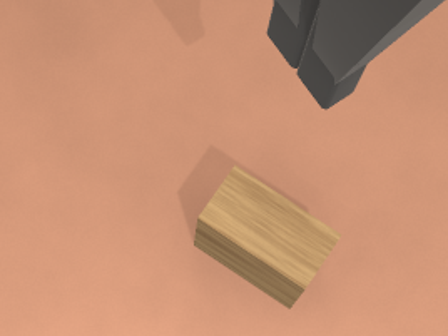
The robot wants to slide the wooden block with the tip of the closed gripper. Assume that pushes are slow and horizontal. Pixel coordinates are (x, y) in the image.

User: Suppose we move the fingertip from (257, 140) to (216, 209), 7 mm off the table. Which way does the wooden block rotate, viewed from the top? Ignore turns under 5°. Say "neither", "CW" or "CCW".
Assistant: CCW
